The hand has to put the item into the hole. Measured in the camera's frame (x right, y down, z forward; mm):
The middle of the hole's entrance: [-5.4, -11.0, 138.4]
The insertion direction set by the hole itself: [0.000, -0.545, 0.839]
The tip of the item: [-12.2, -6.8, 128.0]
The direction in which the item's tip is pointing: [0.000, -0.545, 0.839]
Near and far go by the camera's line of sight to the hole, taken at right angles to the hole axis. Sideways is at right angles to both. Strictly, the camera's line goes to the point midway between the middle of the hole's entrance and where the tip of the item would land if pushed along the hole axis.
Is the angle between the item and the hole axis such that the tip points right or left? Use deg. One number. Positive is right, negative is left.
0

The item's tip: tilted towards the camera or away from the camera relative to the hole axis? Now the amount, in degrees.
0 deg

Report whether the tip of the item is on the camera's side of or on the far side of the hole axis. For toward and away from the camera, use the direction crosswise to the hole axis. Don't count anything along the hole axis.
Camera's side

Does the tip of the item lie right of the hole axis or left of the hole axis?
Left
